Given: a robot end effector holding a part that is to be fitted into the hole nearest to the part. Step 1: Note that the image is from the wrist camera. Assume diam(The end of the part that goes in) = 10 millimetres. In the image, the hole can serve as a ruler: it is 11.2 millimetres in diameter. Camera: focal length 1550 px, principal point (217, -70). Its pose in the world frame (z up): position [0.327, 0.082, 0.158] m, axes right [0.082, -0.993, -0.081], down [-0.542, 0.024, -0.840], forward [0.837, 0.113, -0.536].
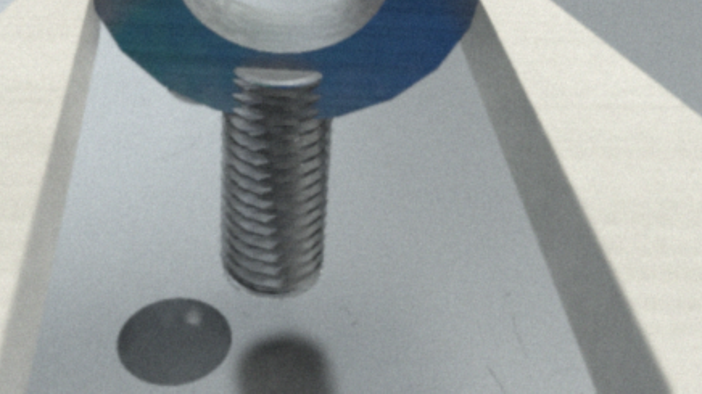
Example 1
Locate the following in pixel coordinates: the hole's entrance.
(174, 340)

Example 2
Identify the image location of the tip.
(271, 265)

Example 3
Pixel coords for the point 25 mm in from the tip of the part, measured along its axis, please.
(279, 54)

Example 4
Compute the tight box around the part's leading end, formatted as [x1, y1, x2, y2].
[221, 229, 321, 302]

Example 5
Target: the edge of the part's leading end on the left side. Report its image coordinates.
(221, 267)

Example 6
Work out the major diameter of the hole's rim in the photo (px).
116 px

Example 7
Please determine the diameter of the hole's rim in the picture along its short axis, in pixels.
87 px

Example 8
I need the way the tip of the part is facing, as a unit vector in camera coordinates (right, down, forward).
[-0.01, 0.84, 0.54]

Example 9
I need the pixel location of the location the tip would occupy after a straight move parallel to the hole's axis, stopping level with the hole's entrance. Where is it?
(276, 317)

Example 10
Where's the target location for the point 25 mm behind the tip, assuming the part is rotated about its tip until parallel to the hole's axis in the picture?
(253, 55)

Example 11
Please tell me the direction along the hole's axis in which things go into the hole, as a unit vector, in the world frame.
[0.00, 0.00, -1.00]

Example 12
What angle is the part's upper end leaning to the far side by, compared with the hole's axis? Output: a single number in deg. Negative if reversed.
-0.5

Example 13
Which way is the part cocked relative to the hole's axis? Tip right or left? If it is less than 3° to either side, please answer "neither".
left

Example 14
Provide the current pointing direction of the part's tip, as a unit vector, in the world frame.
[-0.01, 0.09, -1.00]

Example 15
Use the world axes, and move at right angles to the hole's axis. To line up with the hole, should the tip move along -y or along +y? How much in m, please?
+y, 0.0097 m

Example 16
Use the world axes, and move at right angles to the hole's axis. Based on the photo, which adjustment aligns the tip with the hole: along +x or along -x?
-x

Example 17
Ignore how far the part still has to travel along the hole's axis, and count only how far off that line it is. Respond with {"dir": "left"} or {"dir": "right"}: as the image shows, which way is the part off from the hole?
{"dir": "right"}

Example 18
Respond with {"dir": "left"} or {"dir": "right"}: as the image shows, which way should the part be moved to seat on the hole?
{"dir": "left"}

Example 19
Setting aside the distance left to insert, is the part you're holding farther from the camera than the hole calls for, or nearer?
Farther

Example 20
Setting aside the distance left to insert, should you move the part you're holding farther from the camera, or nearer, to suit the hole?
Nearer

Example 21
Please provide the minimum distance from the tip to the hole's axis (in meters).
0.0101 m
